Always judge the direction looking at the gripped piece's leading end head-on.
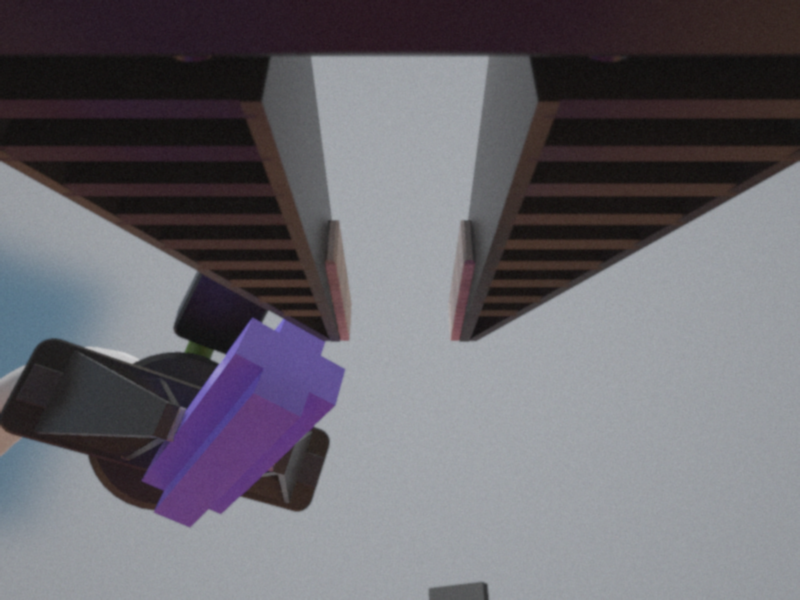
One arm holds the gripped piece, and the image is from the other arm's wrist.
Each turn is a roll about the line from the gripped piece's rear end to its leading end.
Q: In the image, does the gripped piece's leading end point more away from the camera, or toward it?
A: Toward
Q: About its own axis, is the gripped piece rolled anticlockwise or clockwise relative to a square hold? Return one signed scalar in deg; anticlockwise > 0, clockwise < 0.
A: -8
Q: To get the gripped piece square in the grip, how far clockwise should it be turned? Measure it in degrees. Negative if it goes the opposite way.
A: -8
